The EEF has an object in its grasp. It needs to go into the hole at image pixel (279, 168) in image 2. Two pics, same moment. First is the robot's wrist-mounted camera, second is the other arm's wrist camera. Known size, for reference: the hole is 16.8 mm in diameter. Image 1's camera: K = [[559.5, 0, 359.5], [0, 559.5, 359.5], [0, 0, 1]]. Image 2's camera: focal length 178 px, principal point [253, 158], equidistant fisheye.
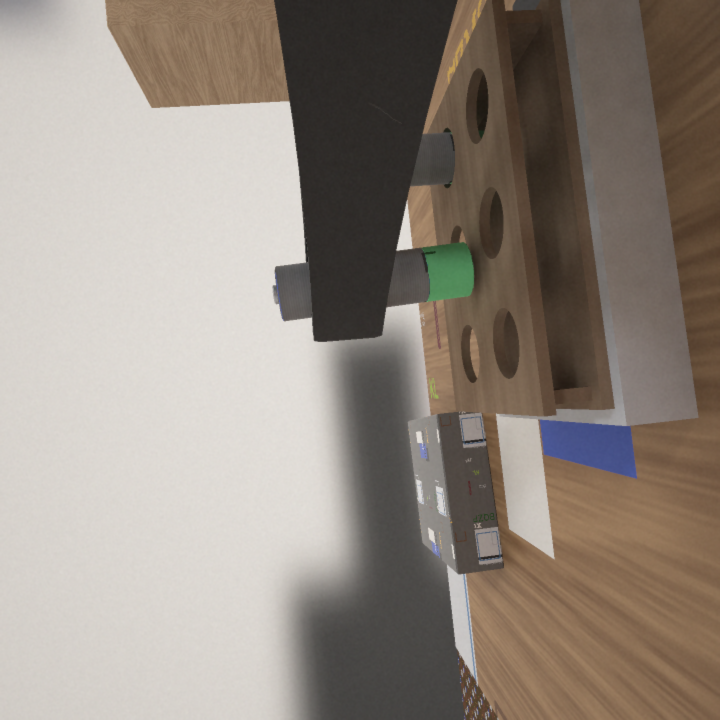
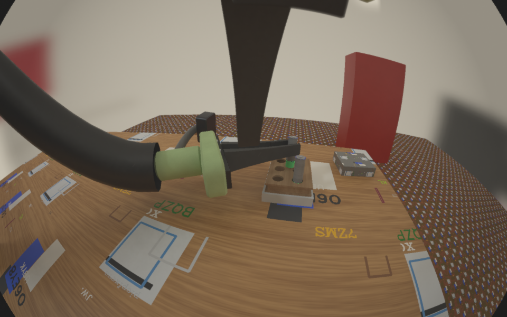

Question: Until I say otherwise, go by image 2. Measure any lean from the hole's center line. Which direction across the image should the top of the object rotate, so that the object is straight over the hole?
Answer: Left
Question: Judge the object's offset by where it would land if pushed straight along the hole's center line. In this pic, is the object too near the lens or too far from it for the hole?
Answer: Too far
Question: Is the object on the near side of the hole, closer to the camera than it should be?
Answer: No
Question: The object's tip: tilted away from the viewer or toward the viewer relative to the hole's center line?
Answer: Toward
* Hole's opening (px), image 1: [490, 223]
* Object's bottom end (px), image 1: [466, 269]
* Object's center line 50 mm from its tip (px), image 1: [278, 294]
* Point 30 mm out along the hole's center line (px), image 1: [366, 232]
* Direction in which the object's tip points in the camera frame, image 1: [0.99, -0.14, 0.08]
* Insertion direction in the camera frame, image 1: [0.99, -0.10, 0.10]
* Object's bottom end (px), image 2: [289, 166]
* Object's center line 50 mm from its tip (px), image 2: [293, 136]
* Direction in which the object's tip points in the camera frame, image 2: [-0.03, 0.91, 0.41]
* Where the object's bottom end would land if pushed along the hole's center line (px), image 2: [289, 167]
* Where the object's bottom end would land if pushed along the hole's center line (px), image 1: [474, 268]
